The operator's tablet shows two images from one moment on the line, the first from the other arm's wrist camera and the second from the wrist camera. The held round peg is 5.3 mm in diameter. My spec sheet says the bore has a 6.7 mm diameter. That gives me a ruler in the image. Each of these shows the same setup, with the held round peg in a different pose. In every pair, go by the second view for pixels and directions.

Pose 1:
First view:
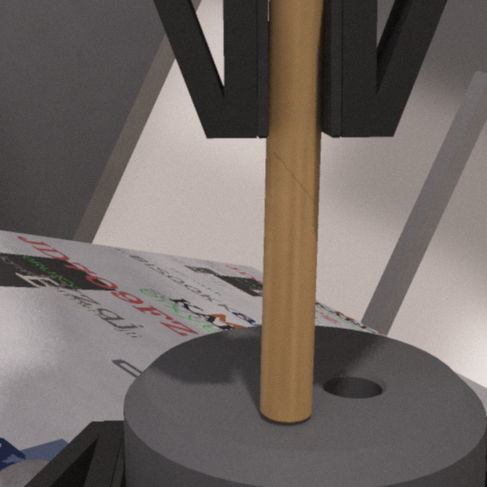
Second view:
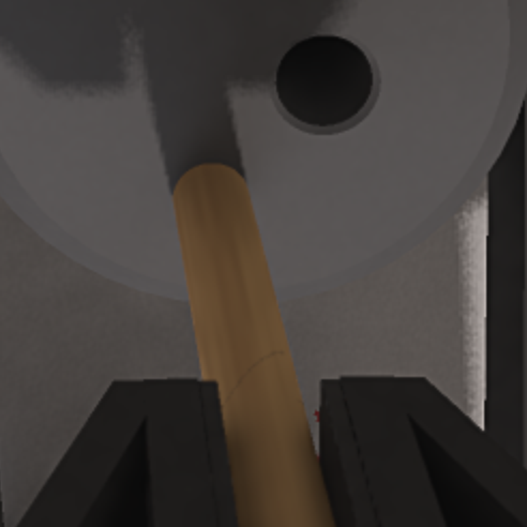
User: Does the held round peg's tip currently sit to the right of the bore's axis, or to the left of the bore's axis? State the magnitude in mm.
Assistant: left, 10 mm
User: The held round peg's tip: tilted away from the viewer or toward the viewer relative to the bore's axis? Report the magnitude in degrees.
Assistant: toward, 2°
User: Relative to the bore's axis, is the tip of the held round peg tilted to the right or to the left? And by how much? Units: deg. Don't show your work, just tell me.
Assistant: left, 1°
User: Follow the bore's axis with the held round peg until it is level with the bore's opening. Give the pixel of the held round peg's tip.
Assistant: (210, 193)
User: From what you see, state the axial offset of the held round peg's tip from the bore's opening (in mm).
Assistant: 0 mm

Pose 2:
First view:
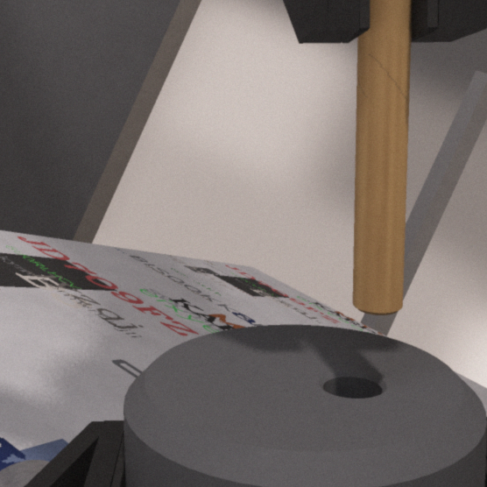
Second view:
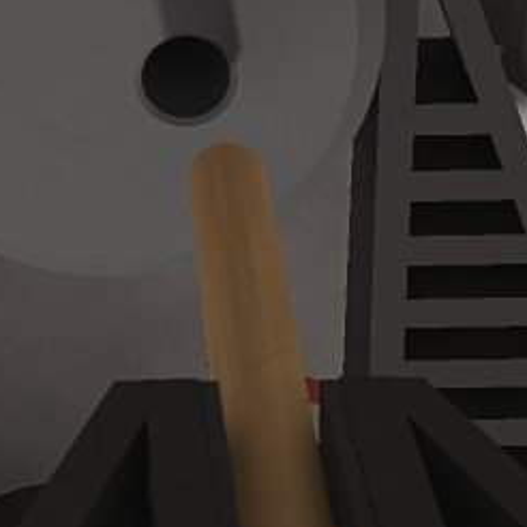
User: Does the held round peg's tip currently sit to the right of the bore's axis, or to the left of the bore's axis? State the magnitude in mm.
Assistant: right, 2 mm
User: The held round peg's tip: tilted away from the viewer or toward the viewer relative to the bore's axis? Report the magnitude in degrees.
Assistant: toward, 3°
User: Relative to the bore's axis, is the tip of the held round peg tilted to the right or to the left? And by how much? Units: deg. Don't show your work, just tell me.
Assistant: right, 1°
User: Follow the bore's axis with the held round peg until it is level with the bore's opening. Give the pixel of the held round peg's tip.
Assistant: (214, 112)
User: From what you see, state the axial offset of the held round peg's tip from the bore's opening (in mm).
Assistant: 10 mm

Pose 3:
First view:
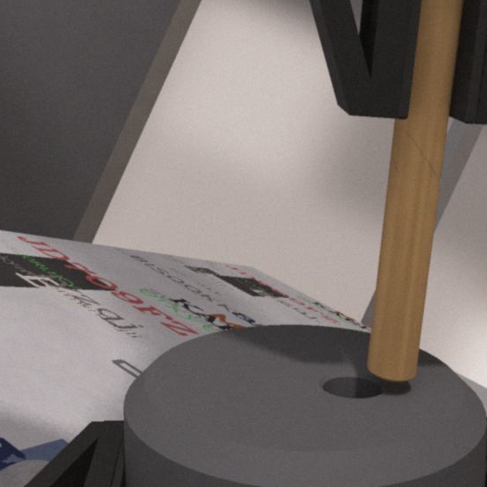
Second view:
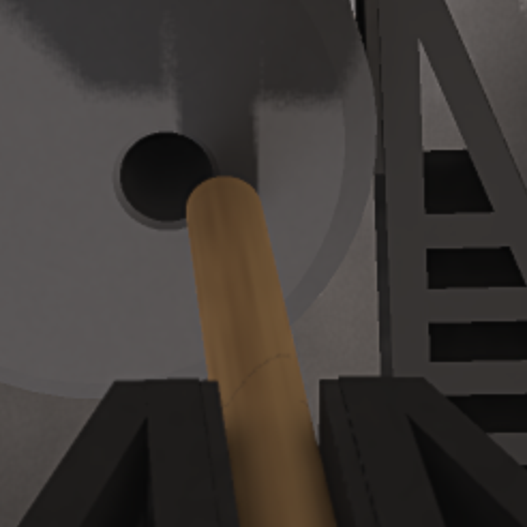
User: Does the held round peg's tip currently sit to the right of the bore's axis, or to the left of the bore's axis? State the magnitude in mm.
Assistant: right, 4 mm
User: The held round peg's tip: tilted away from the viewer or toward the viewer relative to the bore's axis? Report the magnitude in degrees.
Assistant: toward, 5°
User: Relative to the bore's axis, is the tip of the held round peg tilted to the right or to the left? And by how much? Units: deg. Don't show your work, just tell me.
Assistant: left, 5°
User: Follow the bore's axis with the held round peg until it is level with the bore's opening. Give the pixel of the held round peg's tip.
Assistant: (223, 198)
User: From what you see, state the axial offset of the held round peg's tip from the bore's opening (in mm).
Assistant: 2 mm

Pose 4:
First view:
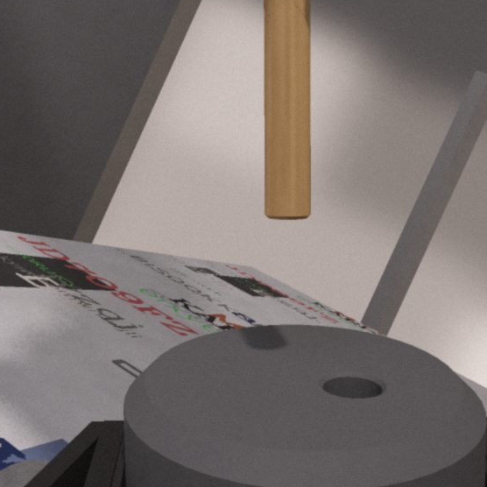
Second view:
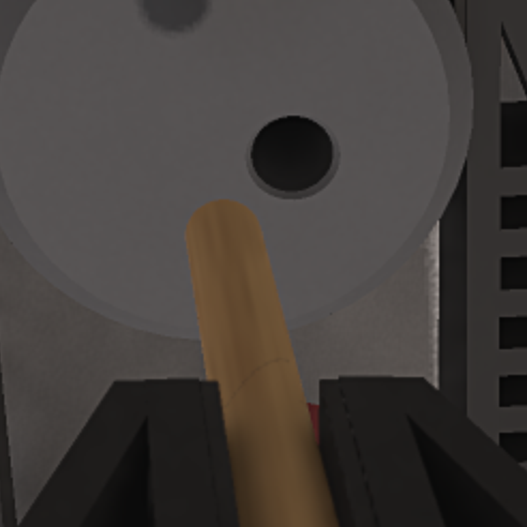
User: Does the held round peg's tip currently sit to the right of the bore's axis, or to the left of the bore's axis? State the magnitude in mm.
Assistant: left, 6 mm
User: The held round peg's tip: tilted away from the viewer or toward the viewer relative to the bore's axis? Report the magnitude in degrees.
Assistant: away, 5°
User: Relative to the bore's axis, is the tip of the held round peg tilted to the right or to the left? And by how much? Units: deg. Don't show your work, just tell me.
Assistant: left, 1°
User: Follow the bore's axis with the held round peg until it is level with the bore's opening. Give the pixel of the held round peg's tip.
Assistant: (203, 121)
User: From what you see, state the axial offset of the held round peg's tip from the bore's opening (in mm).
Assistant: 19 mm
